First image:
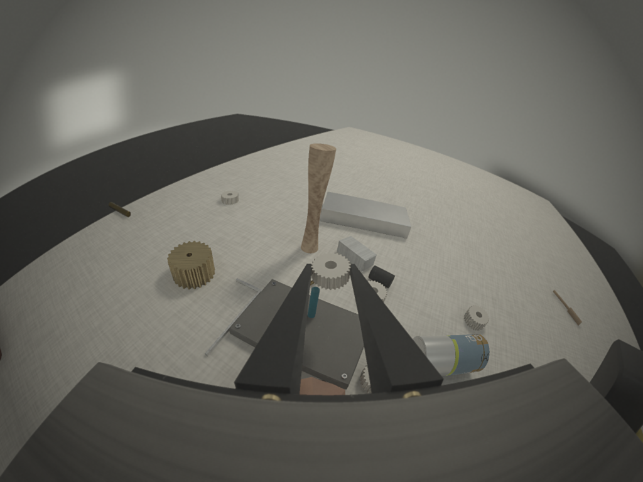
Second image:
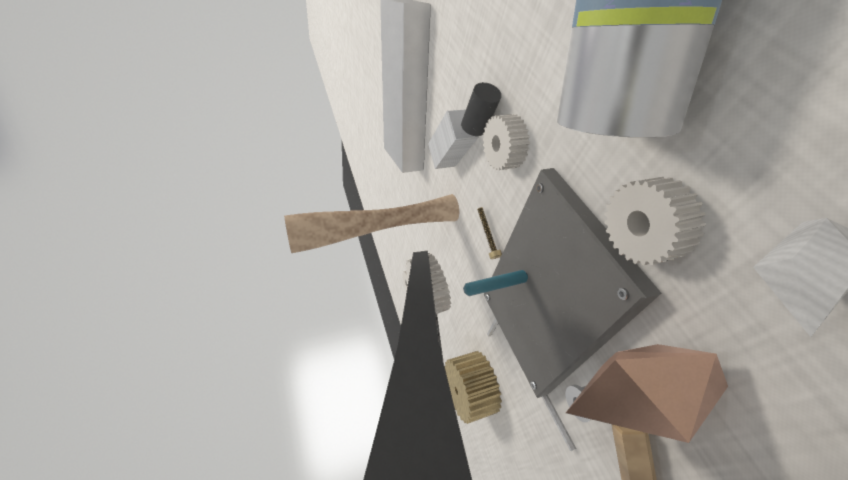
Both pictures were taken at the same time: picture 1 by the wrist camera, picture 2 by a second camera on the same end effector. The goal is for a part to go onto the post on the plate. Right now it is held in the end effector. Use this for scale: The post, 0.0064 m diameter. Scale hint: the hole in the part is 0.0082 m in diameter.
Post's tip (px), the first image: (315, 288)
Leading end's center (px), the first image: (330, 276)
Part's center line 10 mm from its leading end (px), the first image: (330, 265)
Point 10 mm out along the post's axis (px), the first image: (317, 278)
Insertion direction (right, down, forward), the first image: [-0.13, 0.81, 0.58]
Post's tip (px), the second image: (464, 290)
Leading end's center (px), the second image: (438, 281)
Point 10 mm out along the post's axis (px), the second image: (445, 295)
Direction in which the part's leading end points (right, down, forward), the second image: [0.92, -0.29, 0.25]
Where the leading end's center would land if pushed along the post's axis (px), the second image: (465, 274)
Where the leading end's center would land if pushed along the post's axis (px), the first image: (327, 289)
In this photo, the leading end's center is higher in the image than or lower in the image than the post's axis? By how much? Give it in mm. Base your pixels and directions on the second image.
6.7 mm higher
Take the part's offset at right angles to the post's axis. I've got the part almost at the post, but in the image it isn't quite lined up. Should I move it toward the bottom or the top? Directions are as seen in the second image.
bottom
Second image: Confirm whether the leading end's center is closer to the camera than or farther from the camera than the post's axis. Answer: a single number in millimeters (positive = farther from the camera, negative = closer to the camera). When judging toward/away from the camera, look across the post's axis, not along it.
-5.4
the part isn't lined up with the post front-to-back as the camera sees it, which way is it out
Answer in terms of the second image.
forward, toward the camera
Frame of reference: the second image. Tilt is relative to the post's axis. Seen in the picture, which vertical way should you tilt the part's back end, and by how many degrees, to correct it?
Up, 6°
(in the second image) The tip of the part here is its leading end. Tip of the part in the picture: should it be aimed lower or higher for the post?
lower
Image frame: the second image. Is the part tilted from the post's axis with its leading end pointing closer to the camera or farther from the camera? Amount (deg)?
4° closer
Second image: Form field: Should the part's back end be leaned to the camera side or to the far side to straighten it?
The back end should be leaned 4° to the camera side.
